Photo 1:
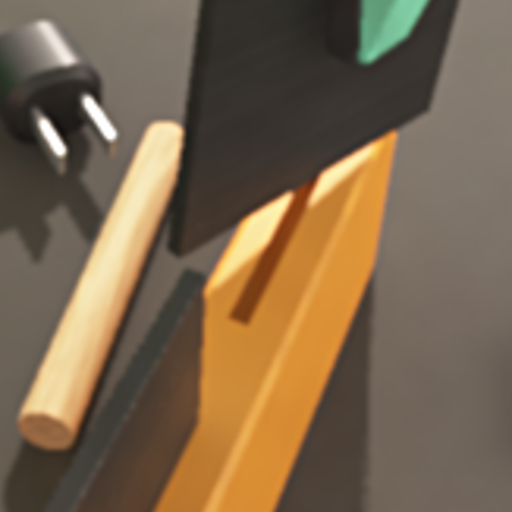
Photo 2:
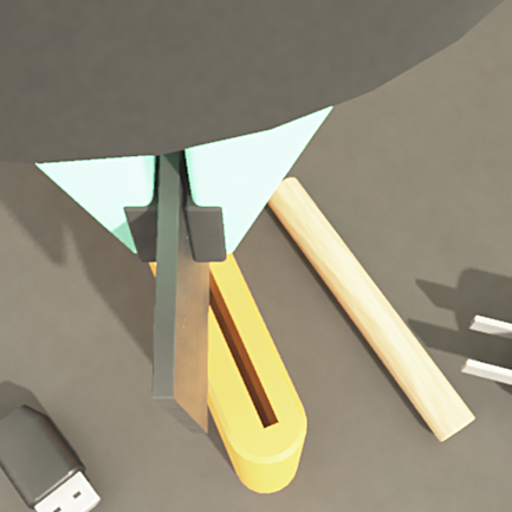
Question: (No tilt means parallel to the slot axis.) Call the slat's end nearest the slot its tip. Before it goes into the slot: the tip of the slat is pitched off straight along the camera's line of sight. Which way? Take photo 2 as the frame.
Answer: Away from the lens

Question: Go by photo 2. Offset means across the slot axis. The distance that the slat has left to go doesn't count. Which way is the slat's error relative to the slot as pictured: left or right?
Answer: Left

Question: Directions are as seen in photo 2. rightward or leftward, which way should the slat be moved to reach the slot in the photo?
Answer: rightward

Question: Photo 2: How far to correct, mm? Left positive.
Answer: -1.0 mm

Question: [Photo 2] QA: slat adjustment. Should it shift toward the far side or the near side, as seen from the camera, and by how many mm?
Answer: Near side, 0.9 mm

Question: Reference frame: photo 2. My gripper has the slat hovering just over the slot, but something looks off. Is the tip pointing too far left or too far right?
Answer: Too far right.

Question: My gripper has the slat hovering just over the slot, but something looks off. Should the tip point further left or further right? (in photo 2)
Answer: Further left.

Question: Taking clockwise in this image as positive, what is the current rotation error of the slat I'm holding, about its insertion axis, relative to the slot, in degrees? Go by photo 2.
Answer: +23°

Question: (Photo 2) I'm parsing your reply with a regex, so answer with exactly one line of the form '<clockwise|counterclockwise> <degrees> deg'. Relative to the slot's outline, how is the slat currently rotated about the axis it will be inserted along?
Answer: clockwise 23 deg

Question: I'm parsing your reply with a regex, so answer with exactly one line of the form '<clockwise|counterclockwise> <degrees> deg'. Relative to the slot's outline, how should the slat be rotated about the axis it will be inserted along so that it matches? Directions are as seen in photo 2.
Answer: counterclockwise 23 deg
